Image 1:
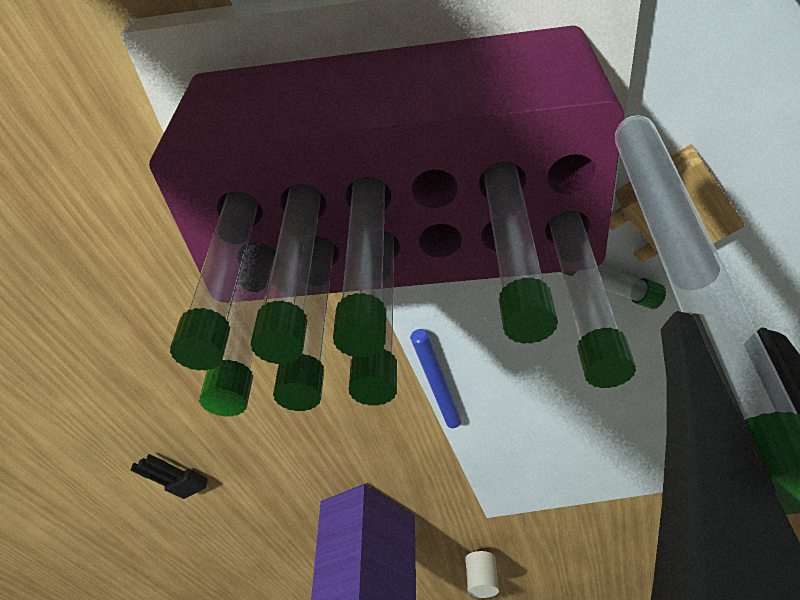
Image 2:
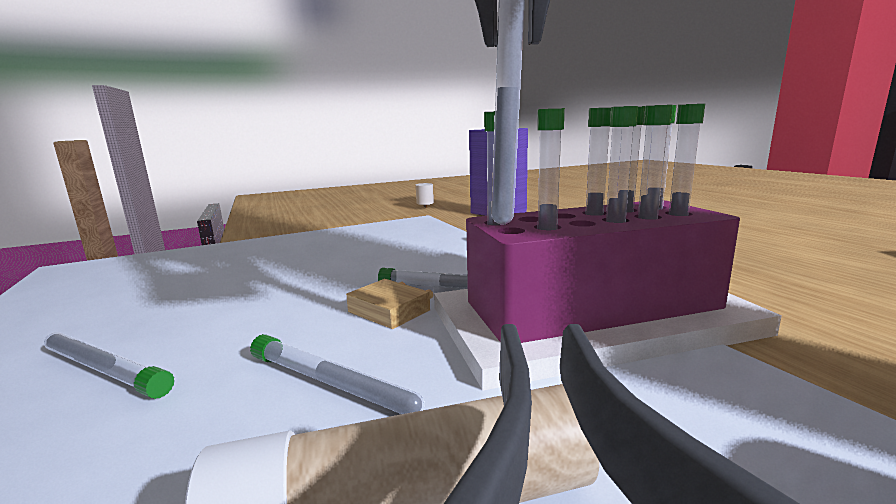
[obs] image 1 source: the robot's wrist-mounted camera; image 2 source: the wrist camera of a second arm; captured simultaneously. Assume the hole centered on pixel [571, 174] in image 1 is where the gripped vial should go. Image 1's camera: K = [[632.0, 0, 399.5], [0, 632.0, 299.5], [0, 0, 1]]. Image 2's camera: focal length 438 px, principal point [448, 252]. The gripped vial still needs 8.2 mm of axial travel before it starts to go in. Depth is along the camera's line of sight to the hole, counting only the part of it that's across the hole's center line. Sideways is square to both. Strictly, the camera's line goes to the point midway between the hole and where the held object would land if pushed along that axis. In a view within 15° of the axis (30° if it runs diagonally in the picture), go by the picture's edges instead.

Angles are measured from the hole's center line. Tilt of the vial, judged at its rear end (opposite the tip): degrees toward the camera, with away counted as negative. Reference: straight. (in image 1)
2°
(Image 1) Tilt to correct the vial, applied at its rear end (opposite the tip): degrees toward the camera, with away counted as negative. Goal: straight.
-2°
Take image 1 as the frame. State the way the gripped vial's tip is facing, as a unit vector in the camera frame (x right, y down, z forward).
[0.04, -0.70, 0.72]
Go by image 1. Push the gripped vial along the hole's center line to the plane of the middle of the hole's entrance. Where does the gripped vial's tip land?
[622, 109]
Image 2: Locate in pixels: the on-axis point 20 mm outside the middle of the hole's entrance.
[511, 187]
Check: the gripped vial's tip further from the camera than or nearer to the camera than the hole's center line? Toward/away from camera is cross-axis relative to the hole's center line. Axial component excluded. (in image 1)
nearer
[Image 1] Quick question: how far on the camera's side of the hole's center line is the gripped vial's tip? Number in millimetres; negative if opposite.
11.9
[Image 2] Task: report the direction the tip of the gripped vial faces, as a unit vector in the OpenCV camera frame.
[-0.01, 0.96, 0.29]
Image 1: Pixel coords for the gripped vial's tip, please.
[631, 126]
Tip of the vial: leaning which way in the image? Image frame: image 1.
Right
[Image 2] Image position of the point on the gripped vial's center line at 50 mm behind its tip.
[507, 96]
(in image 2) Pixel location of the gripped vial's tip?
[502, 224]
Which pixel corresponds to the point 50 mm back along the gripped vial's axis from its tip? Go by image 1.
[691, 262]
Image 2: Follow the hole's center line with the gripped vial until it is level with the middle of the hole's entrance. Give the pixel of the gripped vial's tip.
[502, 242]
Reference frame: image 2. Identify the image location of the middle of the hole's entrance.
[511, 230]
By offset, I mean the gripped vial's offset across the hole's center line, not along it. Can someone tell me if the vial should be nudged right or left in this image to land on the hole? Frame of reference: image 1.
It should be nudged left.
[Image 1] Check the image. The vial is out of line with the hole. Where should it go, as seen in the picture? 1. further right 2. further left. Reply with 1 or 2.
2
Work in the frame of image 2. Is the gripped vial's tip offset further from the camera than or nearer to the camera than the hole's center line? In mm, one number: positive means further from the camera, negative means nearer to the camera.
-20.9
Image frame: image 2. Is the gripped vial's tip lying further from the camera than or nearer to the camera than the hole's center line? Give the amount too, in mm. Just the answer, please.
nearer, 20.9 mm
